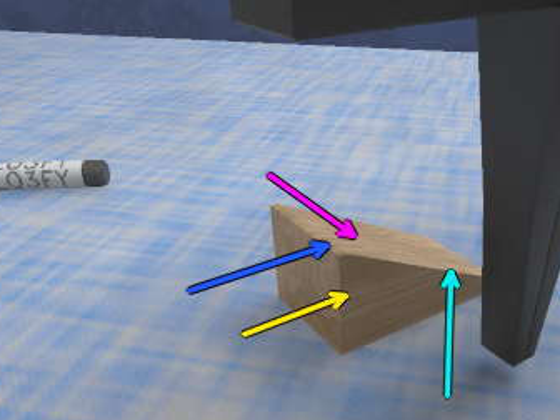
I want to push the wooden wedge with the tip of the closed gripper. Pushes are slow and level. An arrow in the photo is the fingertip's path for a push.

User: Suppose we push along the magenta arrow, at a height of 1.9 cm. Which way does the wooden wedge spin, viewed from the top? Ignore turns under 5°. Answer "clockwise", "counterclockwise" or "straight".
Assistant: straight
